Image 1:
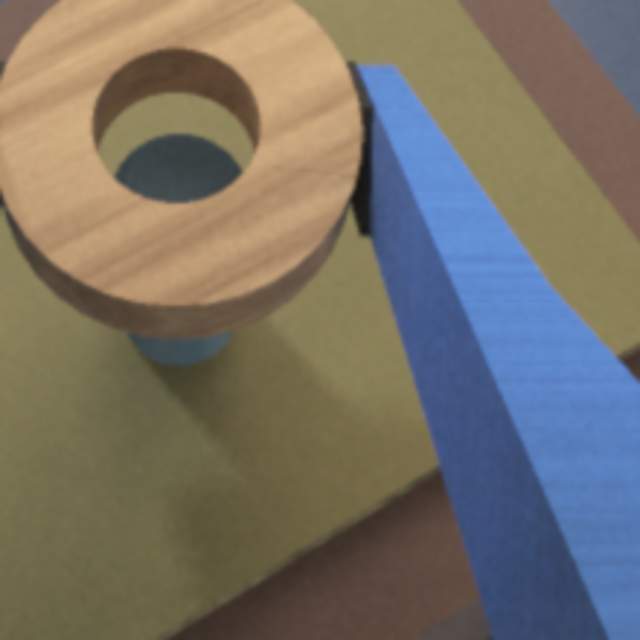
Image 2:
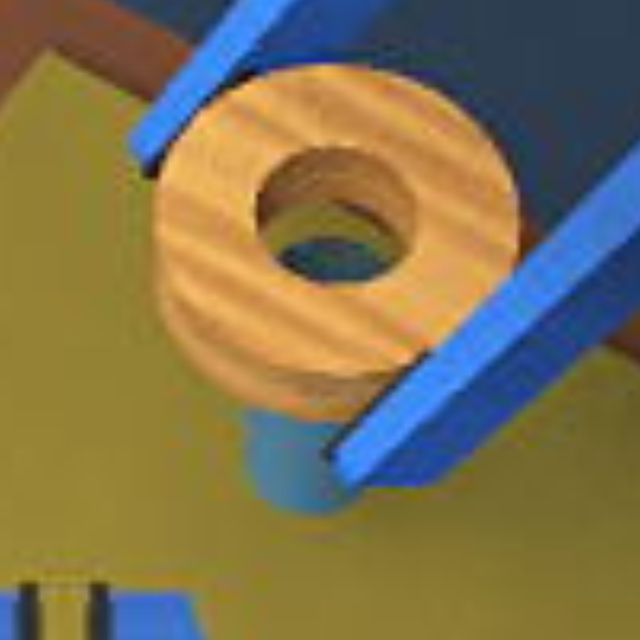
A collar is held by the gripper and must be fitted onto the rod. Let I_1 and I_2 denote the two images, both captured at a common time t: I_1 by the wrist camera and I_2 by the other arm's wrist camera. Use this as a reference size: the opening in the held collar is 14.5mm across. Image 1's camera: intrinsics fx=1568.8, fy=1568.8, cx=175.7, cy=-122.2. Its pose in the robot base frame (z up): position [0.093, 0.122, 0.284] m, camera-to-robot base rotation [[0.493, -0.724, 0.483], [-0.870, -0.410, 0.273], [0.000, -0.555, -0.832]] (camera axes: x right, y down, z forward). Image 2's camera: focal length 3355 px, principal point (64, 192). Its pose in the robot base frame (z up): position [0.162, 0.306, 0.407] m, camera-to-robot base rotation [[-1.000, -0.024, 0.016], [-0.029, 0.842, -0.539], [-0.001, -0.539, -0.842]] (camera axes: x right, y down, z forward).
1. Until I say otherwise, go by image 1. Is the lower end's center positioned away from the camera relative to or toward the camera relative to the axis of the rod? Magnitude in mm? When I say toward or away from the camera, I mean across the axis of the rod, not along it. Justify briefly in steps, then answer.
Image 1: lower end at (176, 165), rod at (179, 192)
Image 2: lower end at (330, 268), rod at (331, 289)
Let g be the gap along the axis, d the offset away from image 1's camera, and s the offset to the right in image 1
s ≈ -0.3 mm
In image 1 it looks 2.4 mm out along the axis: 0.38 g + 0.92 d = 2.4
In image 2 it looks 1.9 mm out along the axis: 0.52 g - 0.51 d + 0.69 s = 1.9
Solving: g = 4.7 mm, d = 0.7 mm
So: Away, 0.7 mm
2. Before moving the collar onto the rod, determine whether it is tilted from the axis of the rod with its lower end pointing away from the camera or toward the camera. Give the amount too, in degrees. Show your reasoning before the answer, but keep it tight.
Lower end at (176, 165)
10 mm back along its center line: (176, 118)
If it were straight, that would be at (176, 118)
The difference has a component of 0.1 px away from the camera
At about 10.84 px/mm, that's 0.1 / 10.84 = 0.0 mm
Its rear end leans asin(0.0 / 10) = 0° that way
So: 0 deg
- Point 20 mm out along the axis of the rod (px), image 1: (180, 97)
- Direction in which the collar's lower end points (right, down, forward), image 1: [0.00, 0.56, 0.83]
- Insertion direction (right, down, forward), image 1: [0.00, 0.55, 0.83]
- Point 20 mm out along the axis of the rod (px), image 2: (346, 169)
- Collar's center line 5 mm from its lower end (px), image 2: (334, 238)
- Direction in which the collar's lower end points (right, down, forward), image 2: [0.00, 0.54, 0.84]
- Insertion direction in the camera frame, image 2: [0.00, 0.54, 0.84]
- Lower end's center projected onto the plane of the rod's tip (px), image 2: (327, 295)
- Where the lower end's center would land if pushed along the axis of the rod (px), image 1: (176, 186)
